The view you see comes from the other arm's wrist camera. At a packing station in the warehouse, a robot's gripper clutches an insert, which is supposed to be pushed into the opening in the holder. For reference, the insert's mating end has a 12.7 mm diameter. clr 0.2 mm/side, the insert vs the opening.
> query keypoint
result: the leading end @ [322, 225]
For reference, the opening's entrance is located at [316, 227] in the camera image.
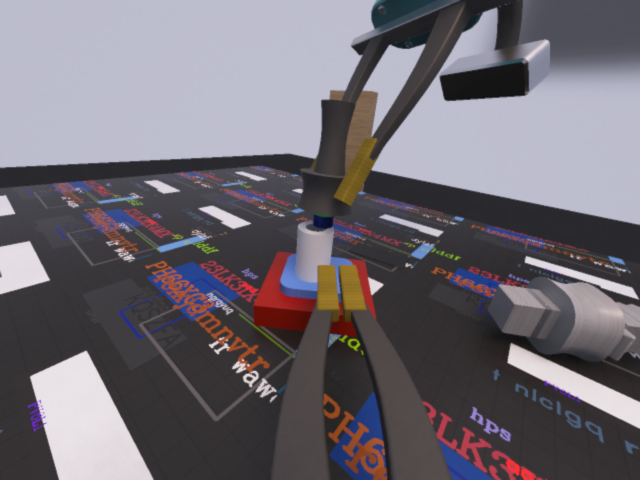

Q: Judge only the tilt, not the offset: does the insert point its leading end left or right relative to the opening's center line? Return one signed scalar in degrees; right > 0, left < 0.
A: -2
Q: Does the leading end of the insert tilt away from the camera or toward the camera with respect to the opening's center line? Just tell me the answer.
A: toward
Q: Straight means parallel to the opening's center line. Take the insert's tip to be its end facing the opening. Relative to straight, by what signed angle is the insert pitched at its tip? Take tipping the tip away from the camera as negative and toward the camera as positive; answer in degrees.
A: +4°
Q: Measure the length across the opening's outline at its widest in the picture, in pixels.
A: 21 px
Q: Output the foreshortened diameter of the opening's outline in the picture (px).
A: 8 px
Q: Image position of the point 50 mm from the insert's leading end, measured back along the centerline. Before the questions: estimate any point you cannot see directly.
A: [333, 141]
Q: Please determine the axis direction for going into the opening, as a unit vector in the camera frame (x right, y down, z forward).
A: [-0.09, 0.91, 0.42]
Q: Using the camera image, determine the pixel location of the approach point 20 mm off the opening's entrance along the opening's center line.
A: [318, 196]
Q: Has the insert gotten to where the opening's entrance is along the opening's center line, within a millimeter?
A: yes
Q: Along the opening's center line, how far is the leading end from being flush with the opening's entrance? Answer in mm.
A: 0.8 mm
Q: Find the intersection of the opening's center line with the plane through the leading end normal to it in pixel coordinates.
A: [316, 226]
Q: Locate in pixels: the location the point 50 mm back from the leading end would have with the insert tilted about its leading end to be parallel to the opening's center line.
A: [330, 141]
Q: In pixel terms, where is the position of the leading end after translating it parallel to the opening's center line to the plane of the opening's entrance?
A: [322, 226]
